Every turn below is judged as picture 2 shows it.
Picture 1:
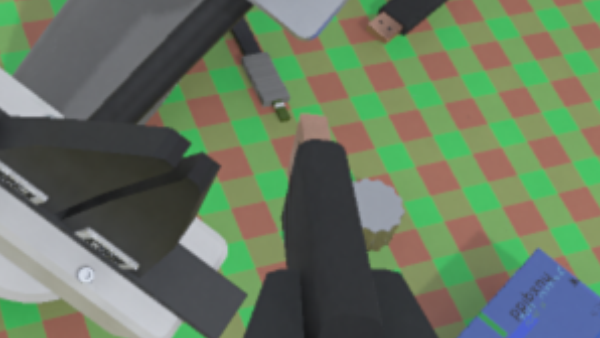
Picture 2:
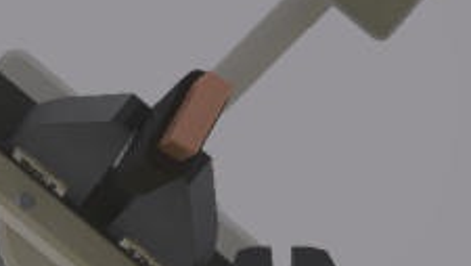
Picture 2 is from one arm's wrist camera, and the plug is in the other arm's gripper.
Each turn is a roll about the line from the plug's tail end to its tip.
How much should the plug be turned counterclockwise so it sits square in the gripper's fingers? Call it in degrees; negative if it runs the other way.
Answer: -9.6

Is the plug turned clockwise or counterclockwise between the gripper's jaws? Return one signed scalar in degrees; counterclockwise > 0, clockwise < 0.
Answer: 9.6

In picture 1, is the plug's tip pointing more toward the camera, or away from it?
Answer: away
